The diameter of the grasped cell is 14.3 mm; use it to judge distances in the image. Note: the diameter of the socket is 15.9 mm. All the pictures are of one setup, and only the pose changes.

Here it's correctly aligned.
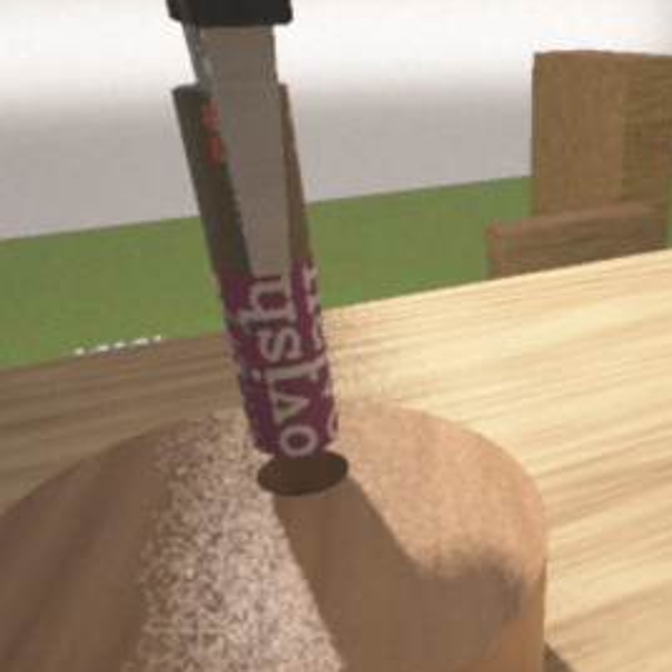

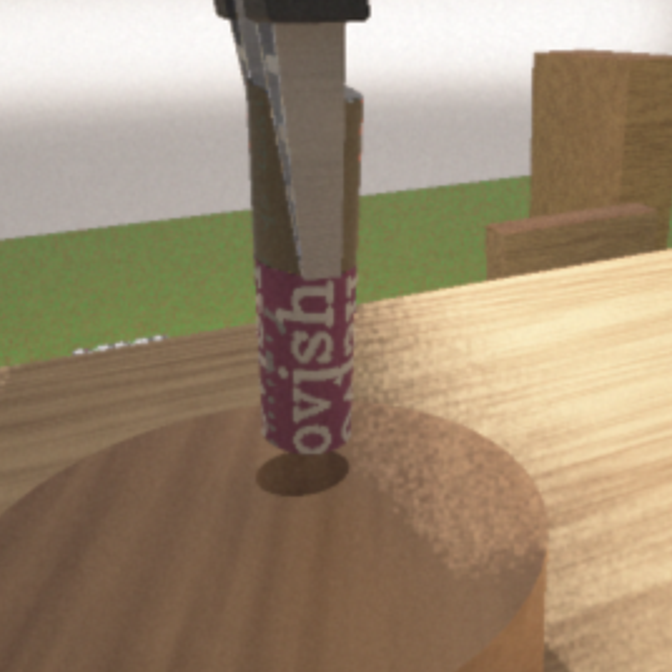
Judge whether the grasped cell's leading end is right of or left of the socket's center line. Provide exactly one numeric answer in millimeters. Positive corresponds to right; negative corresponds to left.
2

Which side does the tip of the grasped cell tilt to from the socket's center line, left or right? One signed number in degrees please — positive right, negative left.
-8

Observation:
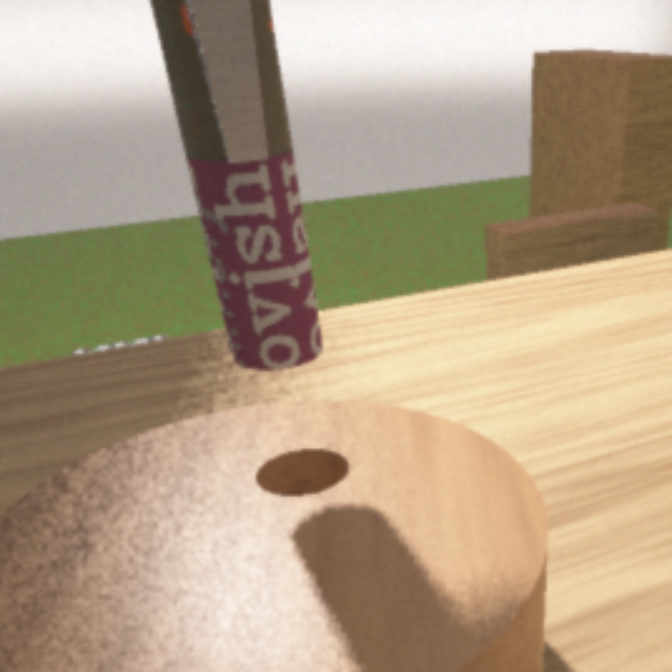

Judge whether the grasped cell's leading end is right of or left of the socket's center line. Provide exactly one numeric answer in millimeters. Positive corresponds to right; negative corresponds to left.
0

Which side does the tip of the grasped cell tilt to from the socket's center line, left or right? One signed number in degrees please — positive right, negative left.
0

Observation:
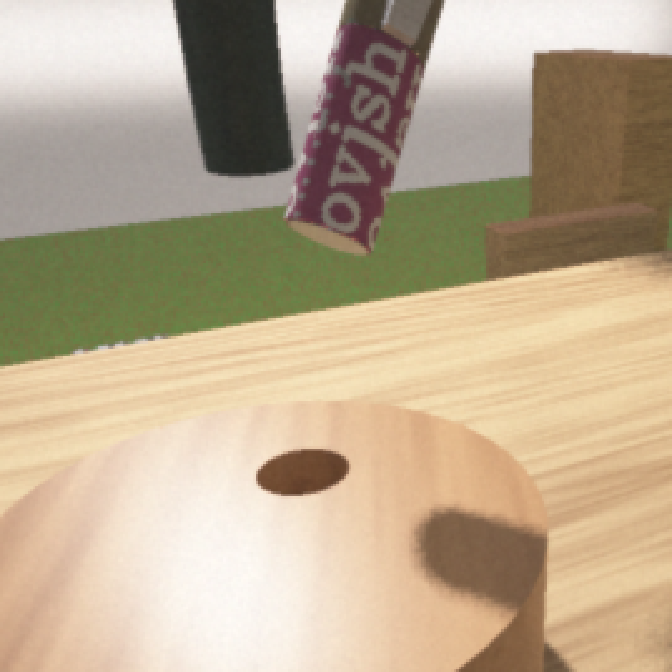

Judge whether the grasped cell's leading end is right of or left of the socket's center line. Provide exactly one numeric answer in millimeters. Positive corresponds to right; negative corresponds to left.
10

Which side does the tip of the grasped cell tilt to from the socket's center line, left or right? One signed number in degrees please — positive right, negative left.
-25

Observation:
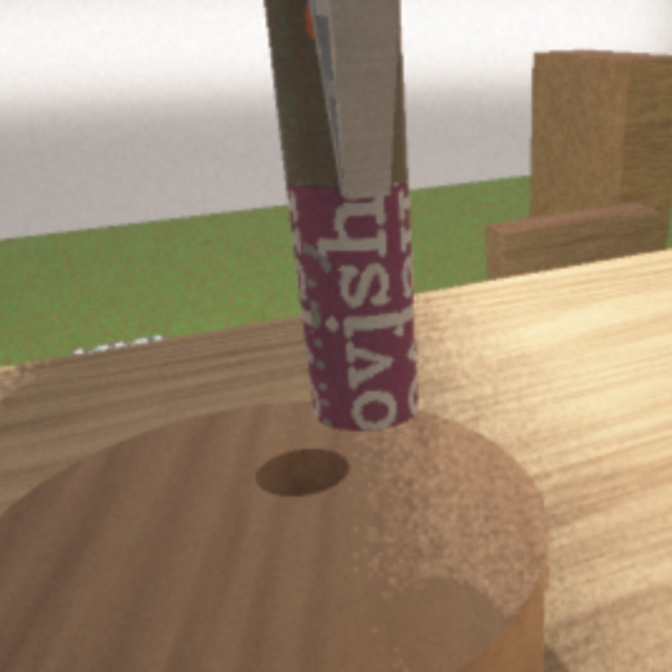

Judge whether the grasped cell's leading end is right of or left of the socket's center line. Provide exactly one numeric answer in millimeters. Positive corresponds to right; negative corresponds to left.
11

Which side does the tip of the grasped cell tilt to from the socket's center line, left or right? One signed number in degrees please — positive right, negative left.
-2

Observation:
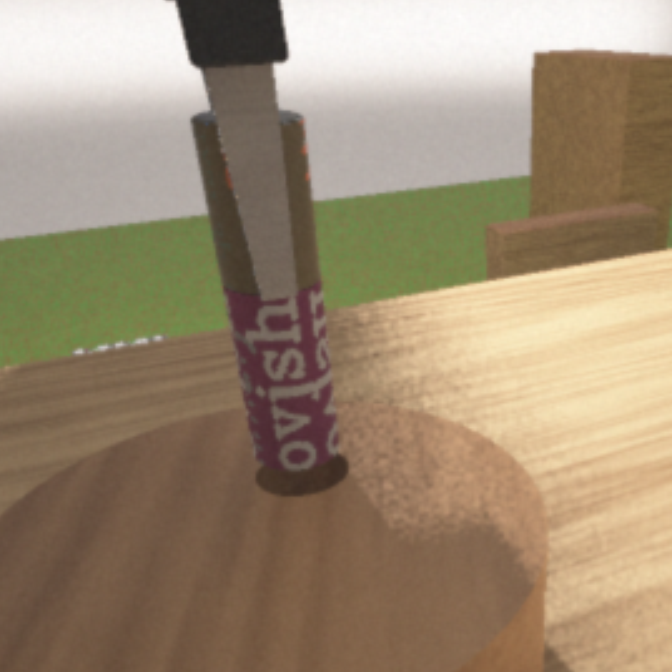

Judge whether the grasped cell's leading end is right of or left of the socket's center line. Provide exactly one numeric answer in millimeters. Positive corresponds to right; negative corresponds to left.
0

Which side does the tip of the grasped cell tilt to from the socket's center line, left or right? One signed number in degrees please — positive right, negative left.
-2

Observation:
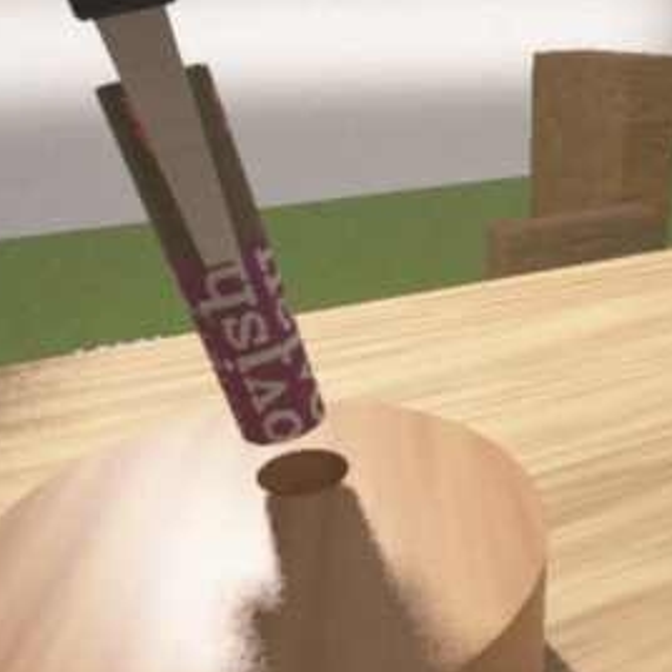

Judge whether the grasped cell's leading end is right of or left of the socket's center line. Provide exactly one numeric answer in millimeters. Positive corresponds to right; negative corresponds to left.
-1

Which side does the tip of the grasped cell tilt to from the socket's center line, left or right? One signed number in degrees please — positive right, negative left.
9

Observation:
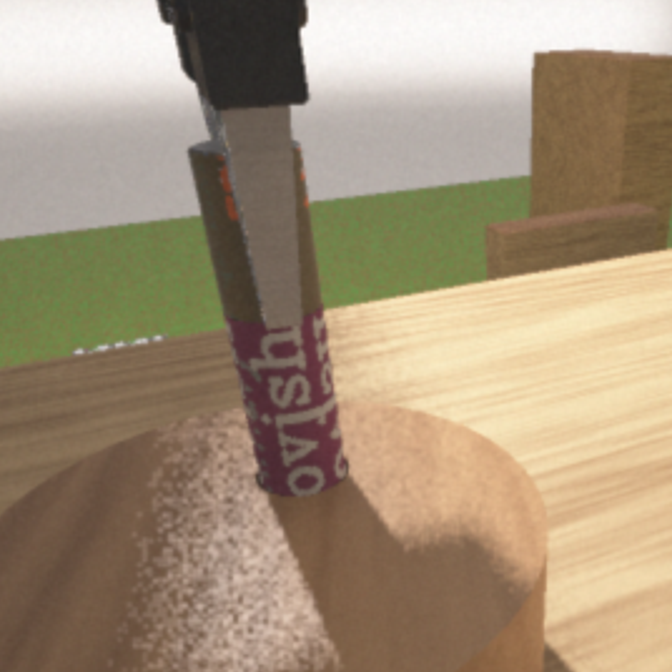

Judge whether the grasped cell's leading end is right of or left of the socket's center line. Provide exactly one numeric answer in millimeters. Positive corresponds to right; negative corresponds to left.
0

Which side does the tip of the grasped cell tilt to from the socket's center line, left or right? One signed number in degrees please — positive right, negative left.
0
